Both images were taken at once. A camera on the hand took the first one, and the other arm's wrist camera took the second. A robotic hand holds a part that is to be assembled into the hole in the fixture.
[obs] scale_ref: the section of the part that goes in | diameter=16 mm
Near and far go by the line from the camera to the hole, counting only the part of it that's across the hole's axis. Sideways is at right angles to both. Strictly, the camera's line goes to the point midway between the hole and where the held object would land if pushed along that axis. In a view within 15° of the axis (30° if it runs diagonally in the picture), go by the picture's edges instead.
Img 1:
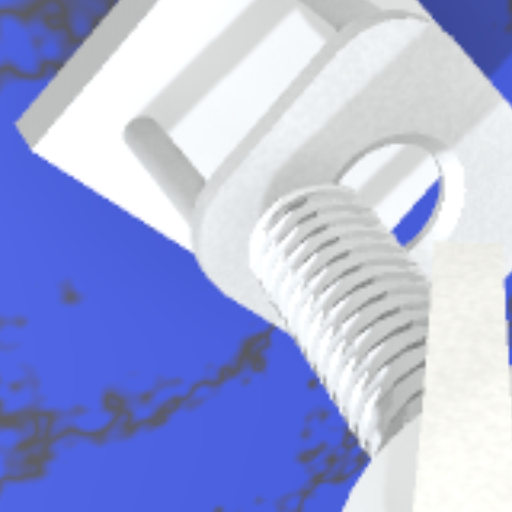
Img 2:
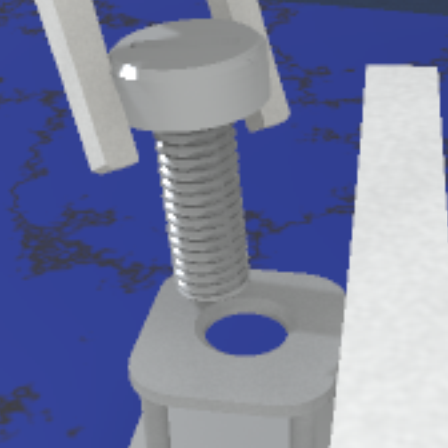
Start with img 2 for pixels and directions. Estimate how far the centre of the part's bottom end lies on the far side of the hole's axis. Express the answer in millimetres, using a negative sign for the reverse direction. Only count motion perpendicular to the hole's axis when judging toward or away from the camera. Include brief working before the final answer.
Img 2: leading end at (213, 282), hole at (246, 325)
Img 1: leading end at (310, 238), hole at (393, 210)
Let g be the gap along the axis, d the offset away from img 2's camera, and s the offset to the right in img 2
s ≈ -6.4 mm
In img 2 it looks 9.0 mm out along the axis: 0.82 g + 0.57 d + 0.01 s = 9.0
In img 1 it looks -4.8 mm out along the axis: 0.67 g - 0.72 d - 0.18 s = -4.8
Solving: g = 3.2 mm, d = 11.3 mm
So: +11.3
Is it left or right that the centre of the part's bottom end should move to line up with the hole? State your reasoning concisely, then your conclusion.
Leading end at (213, 282), hole at (246, 325)
Gap along the axis ≈ 3.2 mm
Pushed straight in, it lands at (213, 295)
Its miss has a component of 31.4 px left
Scale that way ≈ 4.88 px/mm
Offset = 31.4 / 4.88 = 6.4 mm
So: right
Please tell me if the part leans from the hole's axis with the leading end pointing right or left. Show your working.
Leading end at (213, 282)
50 mm back along its center line: (186, 55)
If it were straight, that would be at (208, 53)
The difference has a component of 22.4 px left
At about 5.37 px/mm, that's 22.4 / 5.37 = 4.2 mm
Its back end leans asin(4.2 / 50) = 5° that way, so its leading end points right
So: right
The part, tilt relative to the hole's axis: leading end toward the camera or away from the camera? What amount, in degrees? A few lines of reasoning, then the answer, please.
If it were straight, the part would be seen about 57° from end-on
It's seen about 58° from end-on
Its back end leans 58 - 57 = 1° away from the camera, so its leading end points toward the camera
So: 1 degree toward
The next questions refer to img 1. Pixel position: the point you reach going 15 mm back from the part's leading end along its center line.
(365, 315)
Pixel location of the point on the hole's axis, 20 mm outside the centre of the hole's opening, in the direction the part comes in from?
(481, 294)
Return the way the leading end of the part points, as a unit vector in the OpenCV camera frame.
[-0.49, -0.62, 0.61]
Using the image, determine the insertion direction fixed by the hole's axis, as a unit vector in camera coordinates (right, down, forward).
[-0.54, -0.55, 0.63]
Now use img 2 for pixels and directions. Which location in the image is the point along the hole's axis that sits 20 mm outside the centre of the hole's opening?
(244, 239)
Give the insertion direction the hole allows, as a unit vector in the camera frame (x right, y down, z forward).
[-0.07, 0.87, 0.50]
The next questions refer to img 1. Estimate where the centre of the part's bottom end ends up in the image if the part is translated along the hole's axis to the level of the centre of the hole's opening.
(298, 225)
